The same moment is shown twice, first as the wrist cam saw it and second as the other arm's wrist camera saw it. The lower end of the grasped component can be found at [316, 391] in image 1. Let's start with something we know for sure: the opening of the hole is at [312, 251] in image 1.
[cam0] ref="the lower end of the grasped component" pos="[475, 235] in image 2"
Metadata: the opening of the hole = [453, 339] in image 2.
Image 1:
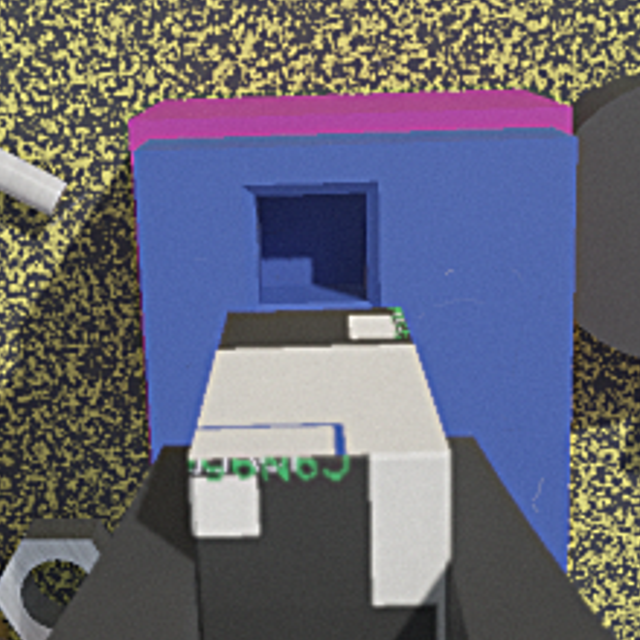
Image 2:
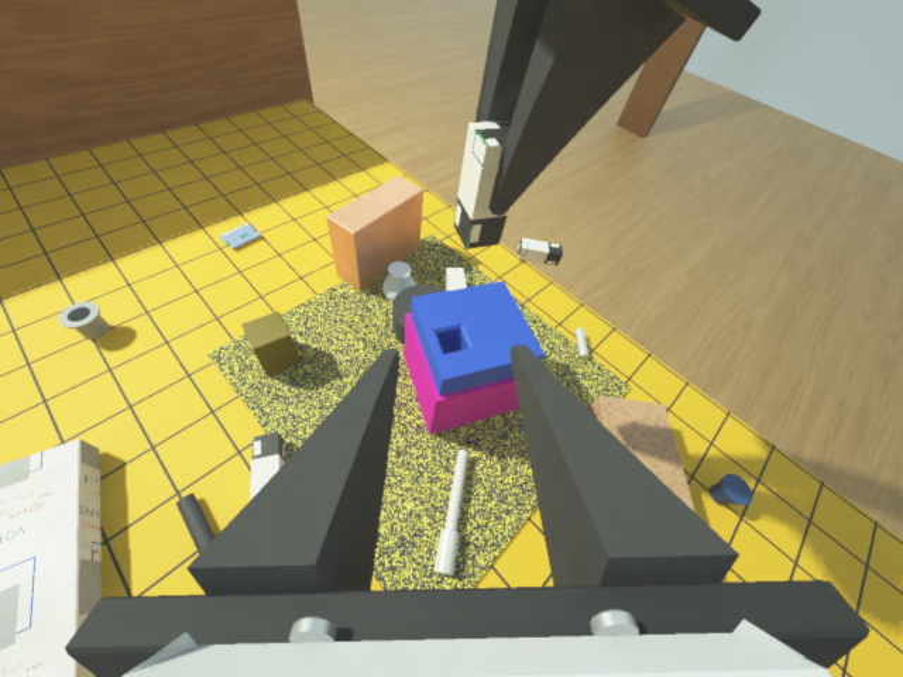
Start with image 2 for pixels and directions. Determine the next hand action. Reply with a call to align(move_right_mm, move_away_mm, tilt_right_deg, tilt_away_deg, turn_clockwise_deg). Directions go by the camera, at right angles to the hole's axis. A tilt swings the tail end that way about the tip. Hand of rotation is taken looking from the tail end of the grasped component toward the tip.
align(0.0, 0.0, 0, 0, 0)
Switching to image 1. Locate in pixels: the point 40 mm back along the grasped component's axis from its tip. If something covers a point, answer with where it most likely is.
[321, 541]
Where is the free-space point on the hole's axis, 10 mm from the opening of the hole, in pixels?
[312, 262]
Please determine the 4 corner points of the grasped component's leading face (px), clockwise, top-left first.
[227, 311], [400, 306], [402, 469], [235, 474]
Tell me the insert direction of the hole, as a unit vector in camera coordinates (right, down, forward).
[0.00, -0.27, 0.96]
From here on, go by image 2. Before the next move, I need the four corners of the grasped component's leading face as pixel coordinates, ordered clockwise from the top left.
[453, 226], [485, 222], [498, 245], [465, 250]
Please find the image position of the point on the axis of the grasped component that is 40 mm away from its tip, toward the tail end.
[494, 150]
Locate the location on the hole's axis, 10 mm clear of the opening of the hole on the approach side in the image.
[455, 329]
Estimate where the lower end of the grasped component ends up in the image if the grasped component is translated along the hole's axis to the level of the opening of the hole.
[453, 338]
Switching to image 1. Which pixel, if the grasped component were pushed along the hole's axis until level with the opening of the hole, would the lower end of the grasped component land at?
[312, 251]
